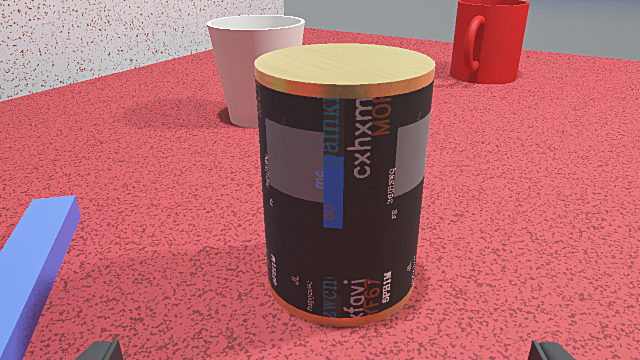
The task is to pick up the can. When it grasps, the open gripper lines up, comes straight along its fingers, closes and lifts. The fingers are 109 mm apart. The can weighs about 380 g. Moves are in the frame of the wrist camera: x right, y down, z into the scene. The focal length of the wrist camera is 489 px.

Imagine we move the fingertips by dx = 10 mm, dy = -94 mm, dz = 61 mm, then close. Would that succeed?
Yes.
